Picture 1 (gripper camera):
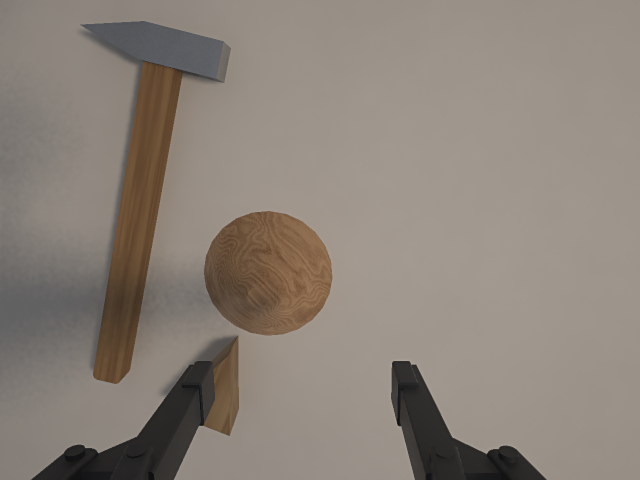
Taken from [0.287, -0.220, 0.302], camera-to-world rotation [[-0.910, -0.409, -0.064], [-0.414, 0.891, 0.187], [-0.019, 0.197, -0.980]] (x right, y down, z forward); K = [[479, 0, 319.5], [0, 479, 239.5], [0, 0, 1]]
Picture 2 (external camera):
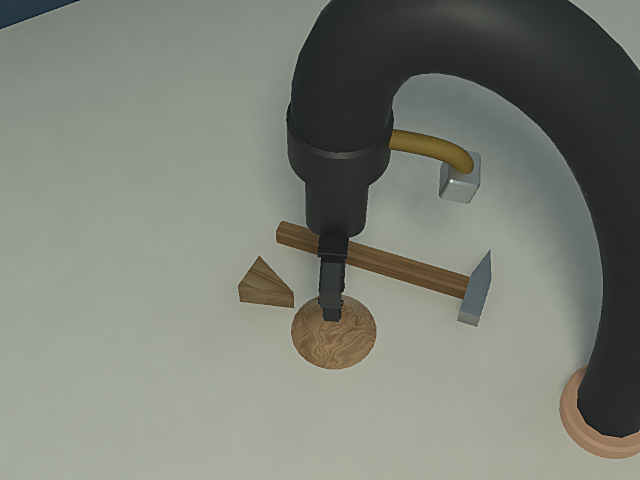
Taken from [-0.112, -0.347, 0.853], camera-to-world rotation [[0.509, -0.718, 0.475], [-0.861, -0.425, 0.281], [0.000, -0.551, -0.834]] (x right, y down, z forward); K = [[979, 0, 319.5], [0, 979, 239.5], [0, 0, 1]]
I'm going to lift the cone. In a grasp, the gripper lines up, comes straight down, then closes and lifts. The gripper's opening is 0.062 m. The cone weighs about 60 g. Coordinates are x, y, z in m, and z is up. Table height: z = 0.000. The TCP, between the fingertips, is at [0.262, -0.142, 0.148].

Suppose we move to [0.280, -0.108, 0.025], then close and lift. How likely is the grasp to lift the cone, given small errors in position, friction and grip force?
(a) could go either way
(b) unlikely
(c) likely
b

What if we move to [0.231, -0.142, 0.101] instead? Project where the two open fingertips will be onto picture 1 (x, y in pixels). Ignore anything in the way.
[300, 356] and [439, 356]

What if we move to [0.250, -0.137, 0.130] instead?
[248, 380] and [408, 380]

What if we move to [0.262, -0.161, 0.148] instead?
[234, 335] and [415, 334]

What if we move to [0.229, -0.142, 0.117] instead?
[304, 375] and [453, 375]

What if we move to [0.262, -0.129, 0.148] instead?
[201, 410] and [375, 410]

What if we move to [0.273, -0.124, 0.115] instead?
[191, 367] and [337, 366]

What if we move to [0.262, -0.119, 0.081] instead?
[228, 354] and [353, 354]

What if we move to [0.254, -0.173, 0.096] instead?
[283, 274] and [423, 273]
